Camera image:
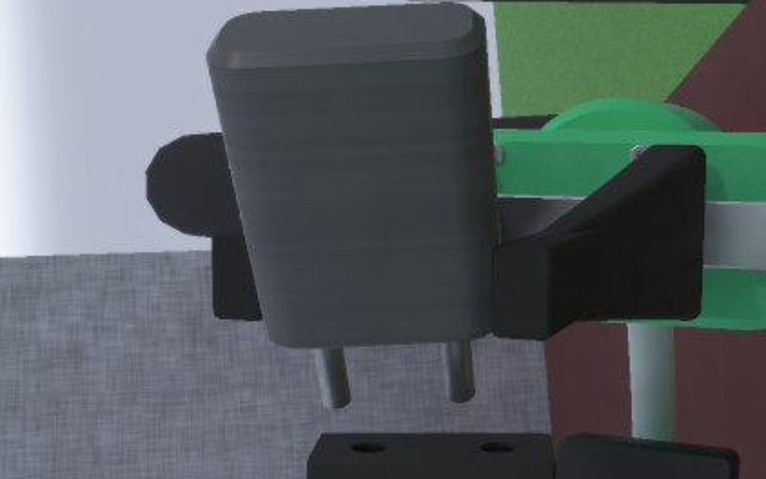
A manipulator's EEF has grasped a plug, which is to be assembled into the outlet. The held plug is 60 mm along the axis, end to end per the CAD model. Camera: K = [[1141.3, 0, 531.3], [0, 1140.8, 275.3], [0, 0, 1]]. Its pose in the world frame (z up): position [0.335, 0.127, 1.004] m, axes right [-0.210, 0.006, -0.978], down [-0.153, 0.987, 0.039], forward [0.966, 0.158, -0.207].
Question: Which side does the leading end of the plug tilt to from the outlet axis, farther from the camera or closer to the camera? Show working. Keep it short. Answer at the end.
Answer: If it were straight, the plug would be seen about 76° from end-on
It's seen about 50° from end-on
Its back end leans 76 - 50 = 26° closer to the camera, so its leading end points farther from the camera
Final answer: Farther
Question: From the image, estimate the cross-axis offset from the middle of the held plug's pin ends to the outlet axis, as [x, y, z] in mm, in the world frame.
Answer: [-7.3, -0.1, -4.4]
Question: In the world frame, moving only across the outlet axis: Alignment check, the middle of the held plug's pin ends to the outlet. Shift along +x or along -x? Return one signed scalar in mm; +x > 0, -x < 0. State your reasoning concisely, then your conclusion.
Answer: Move right ≈ 5.2 mm, along [-0.11, 0.02, -0.99]
Move farther from the camera ≈ -6.8 mm, along [0.99, 0.03, -0.11]
x: 5.2 × -0.11 + -6.8 × 0.99 = -7.3 mm
Final answer: -7.3
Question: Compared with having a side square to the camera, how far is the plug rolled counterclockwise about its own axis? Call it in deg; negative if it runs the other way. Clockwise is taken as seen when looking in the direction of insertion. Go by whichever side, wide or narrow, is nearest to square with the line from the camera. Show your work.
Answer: Across its leading end, its midline runs from [324, 402] to [475, 395]
Square to the camera, that would run from [323, 410] to [474, 387]
So it's rolled about 9° clockwise
Final answer: -9
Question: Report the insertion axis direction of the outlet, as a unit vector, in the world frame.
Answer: [-0.02, 1.00, 0.03]
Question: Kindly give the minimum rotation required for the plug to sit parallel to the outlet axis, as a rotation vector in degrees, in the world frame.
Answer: [9, 0, 26]
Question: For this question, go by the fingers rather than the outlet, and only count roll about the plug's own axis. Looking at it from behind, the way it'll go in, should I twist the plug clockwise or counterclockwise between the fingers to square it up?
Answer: clockwise
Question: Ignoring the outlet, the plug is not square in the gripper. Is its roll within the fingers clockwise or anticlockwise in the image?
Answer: Anticlockwise
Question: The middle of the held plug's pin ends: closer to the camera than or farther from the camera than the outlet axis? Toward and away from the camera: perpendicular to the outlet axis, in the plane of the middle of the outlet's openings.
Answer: Farther
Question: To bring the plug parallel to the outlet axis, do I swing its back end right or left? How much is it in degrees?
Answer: 6 deg right
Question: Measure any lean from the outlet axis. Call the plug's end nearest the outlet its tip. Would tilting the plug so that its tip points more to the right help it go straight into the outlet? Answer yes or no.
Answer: no
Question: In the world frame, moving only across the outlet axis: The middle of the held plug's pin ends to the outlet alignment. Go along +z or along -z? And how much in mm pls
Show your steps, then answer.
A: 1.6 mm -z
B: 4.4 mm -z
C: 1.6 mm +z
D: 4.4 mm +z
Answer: Move right ≈ 5.2 mm, along [-0.11, 0.02, -0.99]
Move farther from the camera ≈ -6.8 mm, along [0.99, 0.03, -0.11]
z: 5.2 × -0.99 + -6.8 × -0.11 = -4.4 mm
Final answer: B
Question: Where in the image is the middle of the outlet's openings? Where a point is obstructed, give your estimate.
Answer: [434, 447]
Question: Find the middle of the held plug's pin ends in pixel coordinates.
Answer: [399, 399]
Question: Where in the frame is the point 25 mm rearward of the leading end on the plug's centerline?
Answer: [380, 263]
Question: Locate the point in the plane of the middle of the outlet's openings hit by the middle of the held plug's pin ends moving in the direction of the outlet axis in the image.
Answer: [399, 435]
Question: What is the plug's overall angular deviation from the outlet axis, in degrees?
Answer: 27
